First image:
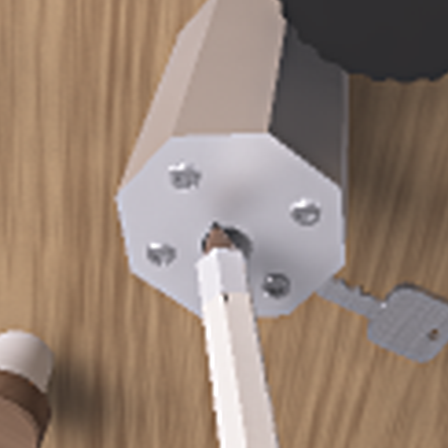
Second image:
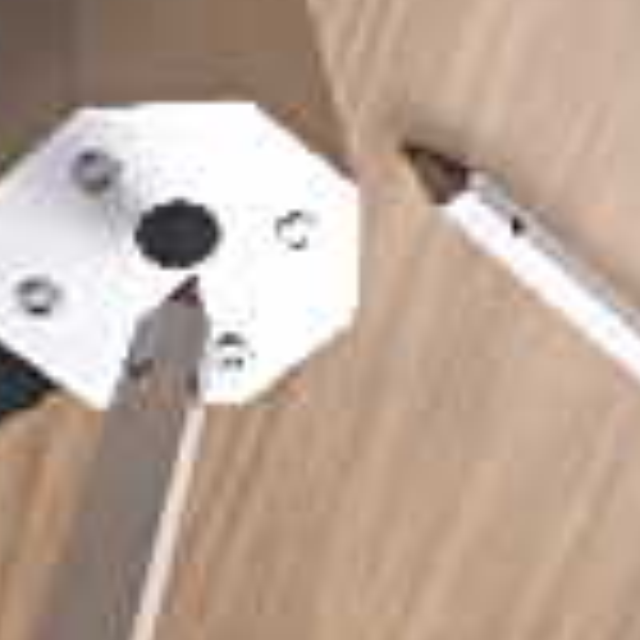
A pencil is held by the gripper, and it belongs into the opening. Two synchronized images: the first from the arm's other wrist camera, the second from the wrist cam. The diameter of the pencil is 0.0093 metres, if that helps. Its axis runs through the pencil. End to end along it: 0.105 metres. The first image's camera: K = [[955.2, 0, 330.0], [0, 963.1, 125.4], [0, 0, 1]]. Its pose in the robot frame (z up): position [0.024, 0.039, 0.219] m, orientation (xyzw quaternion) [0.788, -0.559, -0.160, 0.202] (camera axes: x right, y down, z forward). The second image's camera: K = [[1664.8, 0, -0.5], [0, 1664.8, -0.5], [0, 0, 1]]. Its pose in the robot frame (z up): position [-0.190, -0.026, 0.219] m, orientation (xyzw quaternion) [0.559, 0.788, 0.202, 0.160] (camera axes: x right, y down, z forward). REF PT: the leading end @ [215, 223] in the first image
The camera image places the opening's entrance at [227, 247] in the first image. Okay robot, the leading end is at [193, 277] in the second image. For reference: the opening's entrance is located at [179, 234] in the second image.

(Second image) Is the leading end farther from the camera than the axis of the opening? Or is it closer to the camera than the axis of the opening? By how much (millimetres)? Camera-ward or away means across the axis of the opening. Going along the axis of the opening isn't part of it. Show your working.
The second image: leading end at [193, 277], opening at [179, 234]
The first image: leading end at [215, 223], opening at [227, 247]
Let g be the gap along the axis, d the offset away from the second image's camera, and s the offset to the right in the second image
s ≈ 1.0 mm
In the second image it looks 4.9 mm out along the axis: 0.62 g + 0.79 d = 4.9
In the first image it looks -4.0 mm out along the axis: 0.61 g - 0.74 d + 0.27 s = -4.0
Solving: g = 0.3 mm, d = 6.0 mm
Final answer: Farther, 6.0 mm
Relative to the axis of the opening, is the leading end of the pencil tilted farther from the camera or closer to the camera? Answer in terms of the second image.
Farther
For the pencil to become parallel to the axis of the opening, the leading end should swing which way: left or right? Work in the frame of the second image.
Left
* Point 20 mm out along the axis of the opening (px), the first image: [213, 318]
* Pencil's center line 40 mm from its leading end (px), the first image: [242, 395]
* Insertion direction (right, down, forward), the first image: [0.03, -0.50, 0.87]
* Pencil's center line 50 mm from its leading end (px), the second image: [105, 595]
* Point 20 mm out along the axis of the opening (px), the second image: [192, 359]
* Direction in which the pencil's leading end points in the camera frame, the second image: [0.25, -0.39, 0.89]
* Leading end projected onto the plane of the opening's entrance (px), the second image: [193, 276]
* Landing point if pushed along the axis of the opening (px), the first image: [215, 222]
